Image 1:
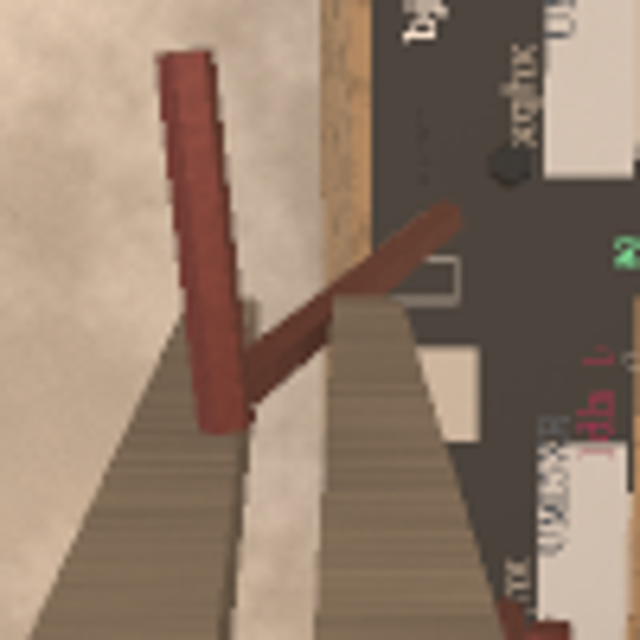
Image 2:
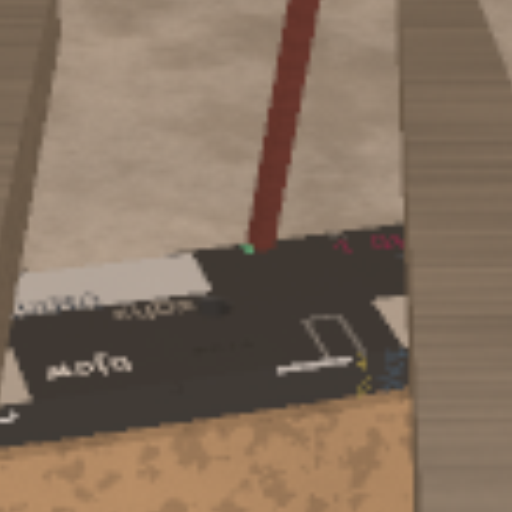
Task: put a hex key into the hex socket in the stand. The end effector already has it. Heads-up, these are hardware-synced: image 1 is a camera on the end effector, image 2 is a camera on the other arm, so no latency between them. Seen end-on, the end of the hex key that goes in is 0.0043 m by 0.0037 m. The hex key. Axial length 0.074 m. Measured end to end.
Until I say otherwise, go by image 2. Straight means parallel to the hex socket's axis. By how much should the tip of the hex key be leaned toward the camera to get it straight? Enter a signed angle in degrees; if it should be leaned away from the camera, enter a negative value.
13°
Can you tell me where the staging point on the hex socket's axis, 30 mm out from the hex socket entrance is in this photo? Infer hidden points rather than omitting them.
(220, 108)
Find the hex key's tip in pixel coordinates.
(260, 241)
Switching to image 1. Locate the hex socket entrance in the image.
(512, 166)
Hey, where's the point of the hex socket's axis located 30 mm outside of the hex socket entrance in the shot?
(528, 211)
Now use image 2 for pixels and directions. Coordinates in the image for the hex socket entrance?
(213, 306)
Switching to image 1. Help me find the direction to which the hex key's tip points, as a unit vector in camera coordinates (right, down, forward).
[0.22, -0.20, 0.95]
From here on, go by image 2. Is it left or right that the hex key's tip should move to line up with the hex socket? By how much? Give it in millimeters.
Left, 5.8 mm
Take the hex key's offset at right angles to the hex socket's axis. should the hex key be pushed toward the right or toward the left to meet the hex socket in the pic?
toward the left
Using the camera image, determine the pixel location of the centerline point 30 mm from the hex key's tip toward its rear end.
(293, 62)
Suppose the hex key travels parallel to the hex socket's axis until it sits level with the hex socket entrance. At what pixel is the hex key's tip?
(256, 333)
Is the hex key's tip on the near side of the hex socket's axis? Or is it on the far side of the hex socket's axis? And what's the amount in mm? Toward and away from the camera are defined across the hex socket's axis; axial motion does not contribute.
Near side, 6.3 mm
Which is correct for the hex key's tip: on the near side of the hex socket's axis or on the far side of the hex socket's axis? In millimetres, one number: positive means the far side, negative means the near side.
-6.3
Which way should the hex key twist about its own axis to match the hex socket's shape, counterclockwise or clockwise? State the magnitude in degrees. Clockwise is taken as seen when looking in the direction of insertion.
Unclear from this view: somewhere between 24 degrees clockwise and 16 degrees counterclockwise. I'd look again from closer, or from another side.
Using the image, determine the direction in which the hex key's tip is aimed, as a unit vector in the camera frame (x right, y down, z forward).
[-0.17, 0.81, 0.57]
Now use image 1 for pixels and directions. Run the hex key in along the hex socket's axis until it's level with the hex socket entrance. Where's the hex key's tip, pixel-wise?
(443, 196)
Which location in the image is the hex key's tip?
(445, 218)
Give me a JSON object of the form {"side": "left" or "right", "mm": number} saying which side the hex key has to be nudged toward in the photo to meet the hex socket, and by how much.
{"side": "right", "mm": 7.9}
